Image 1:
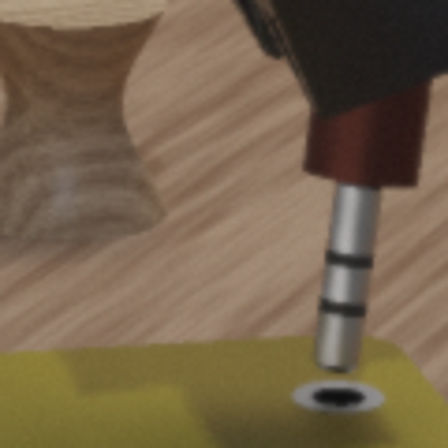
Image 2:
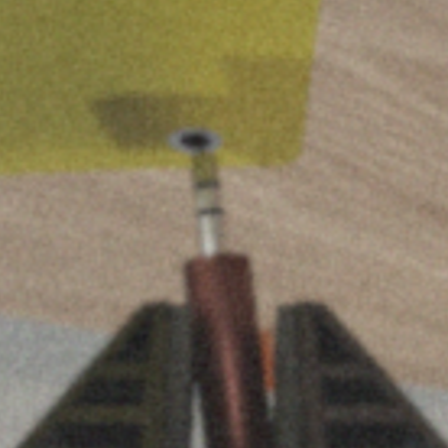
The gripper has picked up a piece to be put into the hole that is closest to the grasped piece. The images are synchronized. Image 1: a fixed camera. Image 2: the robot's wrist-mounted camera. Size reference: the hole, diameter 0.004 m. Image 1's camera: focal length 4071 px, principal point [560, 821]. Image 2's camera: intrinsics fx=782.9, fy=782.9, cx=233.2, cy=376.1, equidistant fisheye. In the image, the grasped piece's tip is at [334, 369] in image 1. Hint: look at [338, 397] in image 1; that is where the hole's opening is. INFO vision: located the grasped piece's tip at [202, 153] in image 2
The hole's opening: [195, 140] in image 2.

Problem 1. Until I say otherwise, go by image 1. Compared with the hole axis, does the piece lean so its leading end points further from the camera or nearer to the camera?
Nearer
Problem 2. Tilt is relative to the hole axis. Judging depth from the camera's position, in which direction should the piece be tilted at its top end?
Toward the camera's position
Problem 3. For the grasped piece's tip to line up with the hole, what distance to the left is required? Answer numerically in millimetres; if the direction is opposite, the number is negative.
0
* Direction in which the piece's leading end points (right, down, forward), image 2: [-0.12, -0.99, 0.07]
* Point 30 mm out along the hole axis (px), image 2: [190, 375]
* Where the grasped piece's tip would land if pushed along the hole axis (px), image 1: [333, 392]
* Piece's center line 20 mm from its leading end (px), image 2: [222, 310]
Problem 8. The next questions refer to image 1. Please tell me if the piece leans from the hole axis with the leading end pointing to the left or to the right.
Left
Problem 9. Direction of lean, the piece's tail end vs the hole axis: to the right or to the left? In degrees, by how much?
6 degrees right
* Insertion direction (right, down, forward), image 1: [-0.05, 0.90, 0.43]
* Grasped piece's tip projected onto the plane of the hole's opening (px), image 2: [202, 140]
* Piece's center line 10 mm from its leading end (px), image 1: [352, 232]
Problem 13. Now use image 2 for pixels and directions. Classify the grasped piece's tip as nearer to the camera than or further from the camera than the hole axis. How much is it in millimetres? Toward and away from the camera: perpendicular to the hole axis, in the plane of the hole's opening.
0 mm
